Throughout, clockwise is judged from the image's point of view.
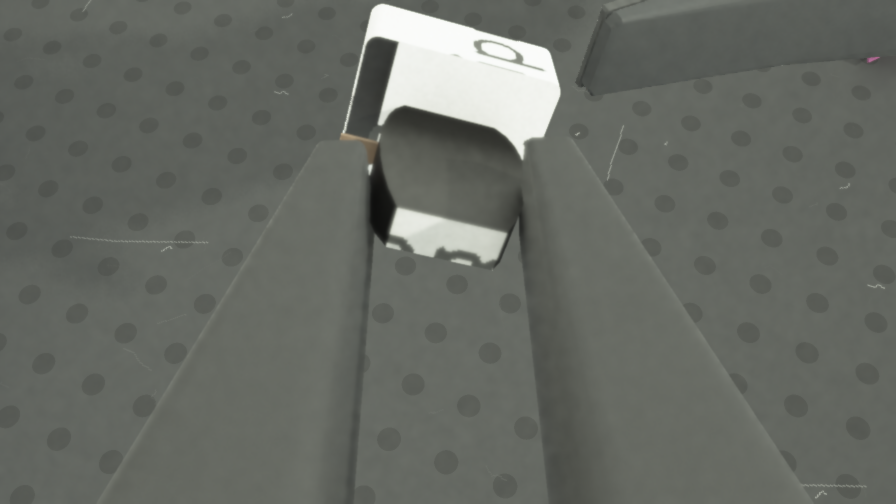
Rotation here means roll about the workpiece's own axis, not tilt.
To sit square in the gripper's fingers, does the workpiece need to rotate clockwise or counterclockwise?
Counterclockwise
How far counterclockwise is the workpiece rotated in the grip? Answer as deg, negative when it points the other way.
-17
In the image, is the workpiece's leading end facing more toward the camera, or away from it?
Away
